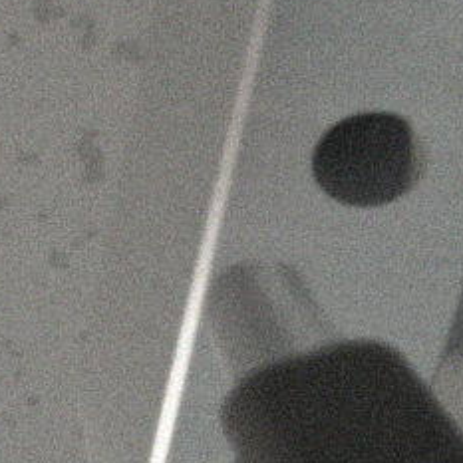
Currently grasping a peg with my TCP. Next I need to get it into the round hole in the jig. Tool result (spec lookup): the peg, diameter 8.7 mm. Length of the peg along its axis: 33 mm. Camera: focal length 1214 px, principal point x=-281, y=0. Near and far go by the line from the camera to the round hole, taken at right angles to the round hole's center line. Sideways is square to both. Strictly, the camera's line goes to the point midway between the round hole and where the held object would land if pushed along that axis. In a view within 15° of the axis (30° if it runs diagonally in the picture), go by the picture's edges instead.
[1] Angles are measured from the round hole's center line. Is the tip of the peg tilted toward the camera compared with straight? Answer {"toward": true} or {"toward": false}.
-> {"toward": false}
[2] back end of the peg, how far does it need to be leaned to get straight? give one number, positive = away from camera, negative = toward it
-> +7°
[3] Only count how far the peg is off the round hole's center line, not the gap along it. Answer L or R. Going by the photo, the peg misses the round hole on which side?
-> L
